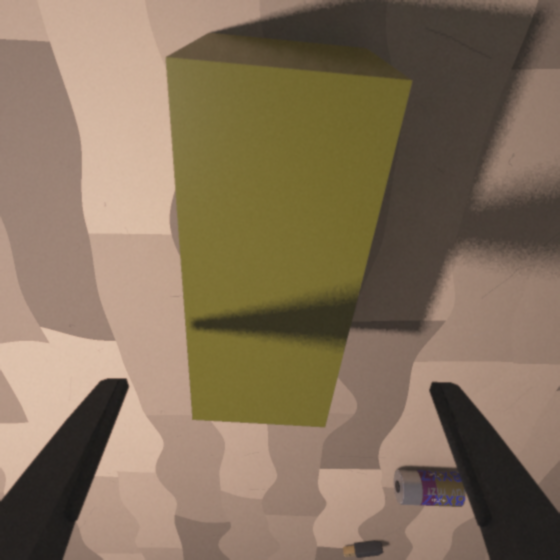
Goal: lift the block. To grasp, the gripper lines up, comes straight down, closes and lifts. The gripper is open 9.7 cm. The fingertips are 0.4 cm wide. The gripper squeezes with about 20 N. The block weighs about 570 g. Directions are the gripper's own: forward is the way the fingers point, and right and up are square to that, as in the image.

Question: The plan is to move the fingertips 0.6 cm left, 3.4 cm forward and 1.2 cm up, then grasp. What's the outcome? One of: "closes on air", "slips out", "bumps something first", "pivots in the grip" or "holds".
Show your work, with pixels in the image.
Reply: Open fingertips: [133, 288] and [393, 291]
Their height above the table: 6.2 cm
Way in: clear.
The fingers overlap it by 0.8 cm from their tips.
Width at the pads: 6.1 cm
Once gripped, the pads press on it about 5° from head-on.
Weight: about 570 g
Center of mass: [272, 248], 0.1 cm horizontally from the middle of where it's gripped
The pads can hold that.
Answer: holds
